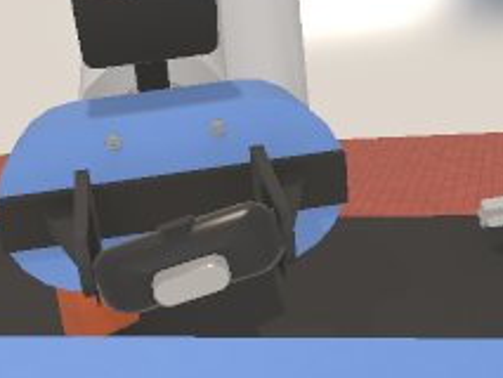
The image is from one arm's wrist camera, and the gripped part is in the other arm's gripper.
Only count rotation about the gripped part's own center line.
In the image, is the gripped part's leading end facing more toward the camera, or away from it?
toward
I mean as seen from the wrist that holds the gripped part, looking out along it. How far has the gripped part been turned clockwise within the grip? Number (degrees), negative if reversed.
11.0
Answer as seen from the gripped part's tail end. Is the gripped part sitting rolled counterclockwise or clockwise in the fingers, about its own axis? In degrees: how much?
clockwise, 11.0°
